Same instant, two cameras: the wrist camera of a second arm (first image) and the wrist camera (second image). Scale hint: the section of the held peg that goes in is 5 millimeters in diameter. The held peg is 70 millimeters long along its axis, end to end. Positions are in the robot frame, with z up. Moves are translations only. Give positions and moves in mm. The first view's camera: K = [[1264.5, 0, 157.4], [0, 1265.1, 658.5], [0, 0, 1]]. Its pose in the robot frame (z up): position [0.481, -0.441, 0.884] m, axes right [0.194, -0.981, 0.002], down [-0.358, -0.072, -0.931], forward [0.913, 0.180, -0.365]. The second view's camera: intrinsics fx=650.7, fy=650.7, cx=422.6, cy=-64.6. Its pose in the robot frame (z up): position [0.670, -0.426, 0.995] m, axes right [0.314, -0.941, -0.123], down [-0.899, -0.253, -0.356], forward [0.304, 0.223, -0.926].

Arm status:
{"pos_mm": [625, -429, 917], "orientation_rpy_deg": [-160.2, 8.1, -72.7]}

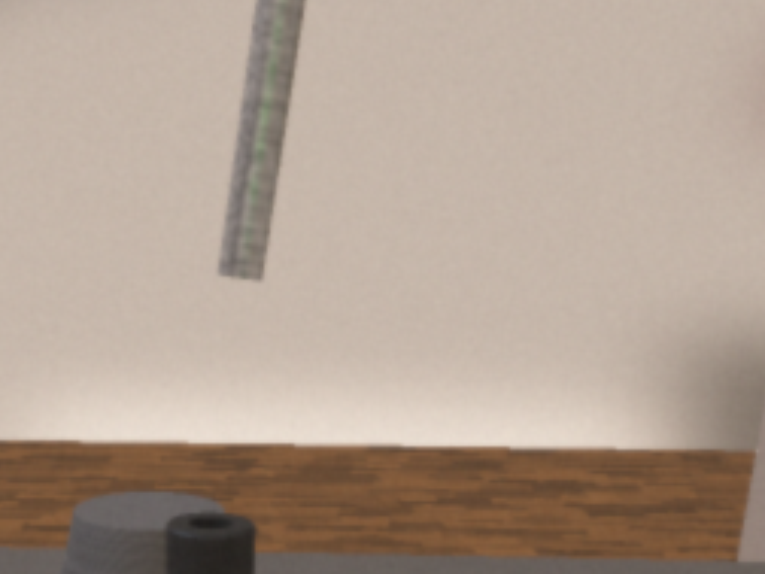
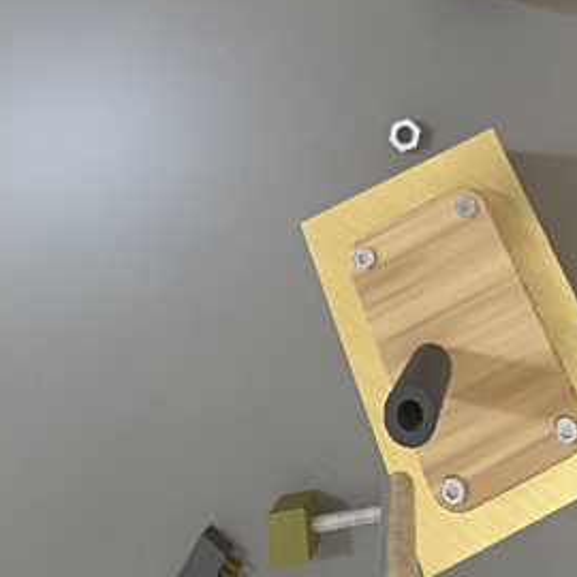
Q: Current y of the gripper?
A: -429 mm
